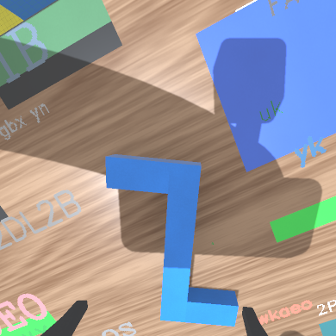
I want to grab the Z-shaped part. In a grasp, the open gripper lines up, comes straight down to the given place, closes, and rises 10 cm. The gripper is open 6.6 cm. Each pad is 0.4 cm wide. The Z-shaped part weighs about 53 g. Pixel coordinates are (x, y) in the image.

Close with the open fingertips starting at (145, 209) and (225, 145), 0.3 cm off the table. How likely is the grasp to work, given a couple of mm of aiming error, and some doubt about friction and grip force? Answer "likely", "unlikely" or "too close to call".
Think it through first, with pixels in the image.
Way in: clear.
The fingers overlap it by 1.5 cm from their tips.
Width at the pads: 2.7 cm
Once gripped, the pads press on it about 20° from head-on.
Weight: about 53 g
Center of mass: (179, 246), 4.4 cm horizontally from the middle of where it's gripped
The pads can hold that.
Answer: likely
